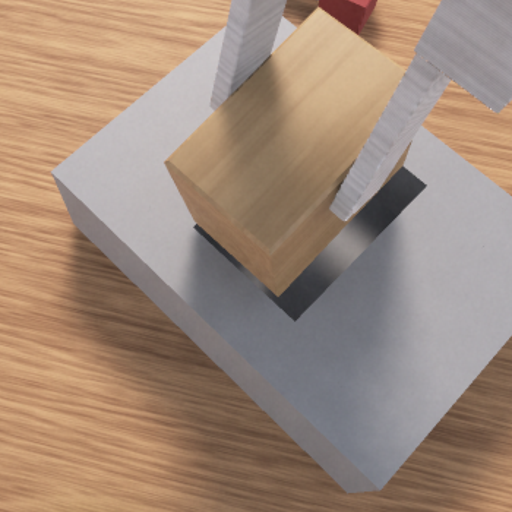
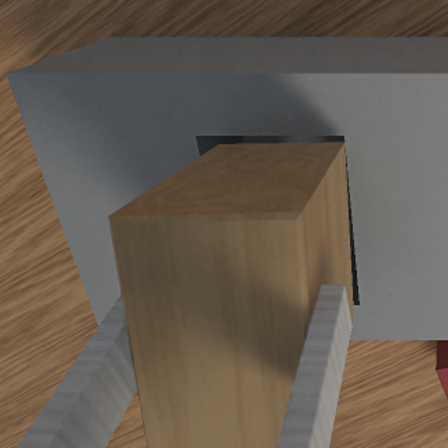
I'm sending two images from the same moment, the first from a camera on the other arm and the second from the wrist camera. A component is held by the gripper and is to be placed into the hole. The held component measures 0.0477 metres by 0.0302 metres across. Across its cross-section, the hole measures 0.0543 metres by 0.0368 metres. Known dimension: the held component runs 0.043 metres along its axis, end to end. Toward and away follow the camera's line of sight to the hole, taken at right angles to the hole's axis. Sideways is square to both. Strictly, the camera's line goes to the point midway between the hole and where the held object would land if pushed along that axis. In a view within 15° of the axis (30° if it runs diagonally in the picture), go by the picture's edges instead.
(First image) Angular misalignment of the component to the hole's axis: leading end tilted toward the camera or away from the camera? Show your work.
Leading end at (297, 194)
30 mm back along its center line: (296, 148)
If it were straight, that would be at (316, 137)
The difference has a component of 16.2 px toward the camera
At about 3.94 px/mm, that's 16.2 / 3.94 = 4.1 mm
Its back end leans asin(4.1 / 30) = 8° that way, so its leading end points away from the camera
=> Away
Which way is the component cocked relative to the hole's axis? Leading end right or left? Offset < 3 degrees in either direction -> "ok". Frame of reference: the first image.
Right
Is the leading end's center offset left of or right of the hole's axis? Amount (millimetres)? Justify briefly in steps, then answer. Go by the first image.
Leading end at (297, 194), hole at (311, 206)
Gap along the axis ≈ 5.7 mm
Pushed straight in, it lands at (294, 203)
Its miss has a component of 16.7 px left
Scale that way ≈ 3.71 px/mm
Offset = 16.7 / 3.71 = 4.5 mm
=> Left, 4.5 mm
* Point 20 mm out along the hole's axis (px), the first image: (324, 172)
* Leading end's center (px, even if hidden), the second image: (290, 231)
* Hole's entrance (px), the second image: (284, 227)
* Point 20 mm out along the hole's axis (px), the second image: (256, 279)
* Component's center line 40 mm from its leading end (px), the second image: (225, 338)
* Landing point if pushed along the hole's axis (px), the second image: (297, 218)
